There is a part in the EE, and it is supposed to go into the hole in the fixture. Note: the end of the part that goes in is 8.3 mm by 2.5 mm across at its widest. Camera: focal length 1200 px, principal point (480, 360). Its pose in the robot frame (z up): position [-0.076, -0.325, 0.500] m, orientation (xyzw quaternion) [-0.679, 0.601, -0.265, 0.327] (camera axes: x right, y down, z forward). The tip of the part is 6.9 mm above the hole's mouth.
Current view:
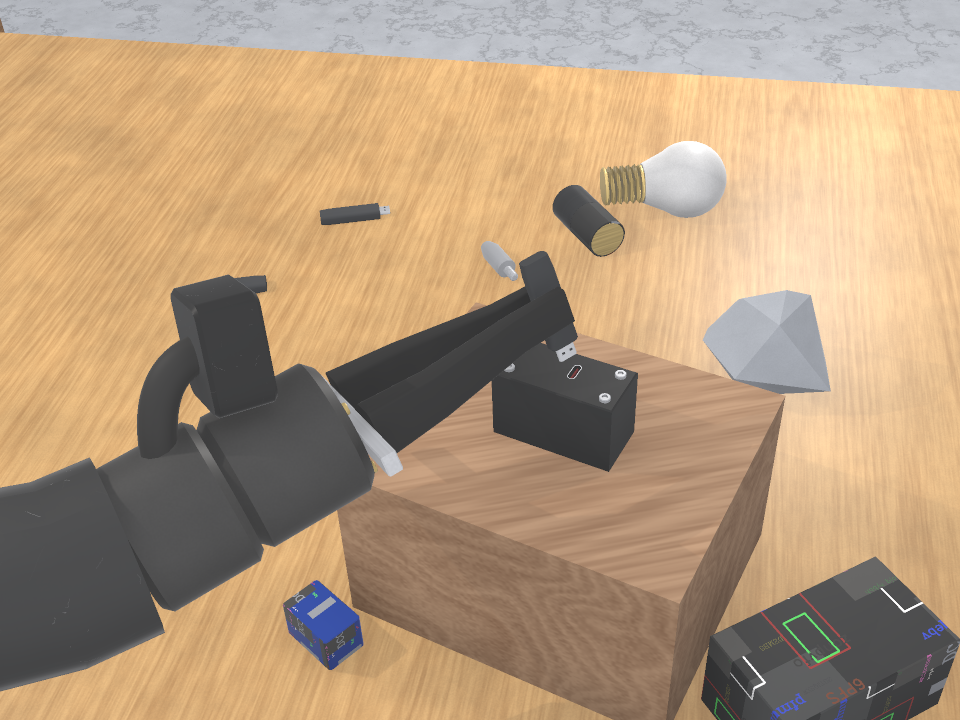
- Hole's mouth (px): (574, 371)
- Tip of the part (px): (568, 357)
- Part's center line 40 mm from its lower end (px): (538, 274)
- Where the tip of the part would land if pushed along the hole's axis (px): (567, 369)
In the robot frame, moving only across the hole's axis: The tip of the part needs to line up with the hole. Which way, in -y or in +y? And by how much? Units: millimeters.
-y, 3 mm
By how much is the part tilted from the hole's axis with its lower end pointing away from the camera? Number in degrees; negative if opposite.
-9
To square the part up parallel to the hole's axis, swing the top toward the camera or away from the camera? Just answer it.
Toward
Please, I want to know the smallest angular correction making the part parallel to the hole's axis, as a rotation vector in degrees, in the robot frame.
[18, -7, 0]
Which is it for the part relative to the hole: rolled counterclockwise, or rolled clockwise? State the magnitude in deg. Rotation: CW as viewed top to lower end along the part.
Clockwise, 32 degrees
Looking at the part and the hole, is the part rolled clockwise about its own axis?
Yes
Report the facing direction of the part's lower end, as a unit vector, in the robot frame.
[-0.12, -0.31, -0.94]
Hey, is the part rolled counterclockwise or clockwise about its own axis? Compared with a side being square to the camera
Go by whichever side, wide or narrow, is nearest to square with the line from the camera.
Counterclockwise
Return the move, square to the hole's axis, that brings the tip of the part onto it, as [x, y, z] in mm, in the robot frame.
[-1.1, -2.8, 0.0]
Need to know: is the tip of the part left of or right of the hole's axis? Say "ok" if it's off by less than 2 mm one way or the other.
Left
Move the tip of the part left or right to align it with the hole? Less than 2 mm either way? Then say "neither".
Right
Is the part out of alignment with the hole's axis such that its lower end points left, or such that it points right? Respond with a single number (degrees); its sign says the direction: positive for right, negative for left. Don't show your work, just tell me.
18
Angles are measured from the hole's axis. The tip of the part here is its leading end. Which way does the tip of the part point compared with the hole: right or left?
Right
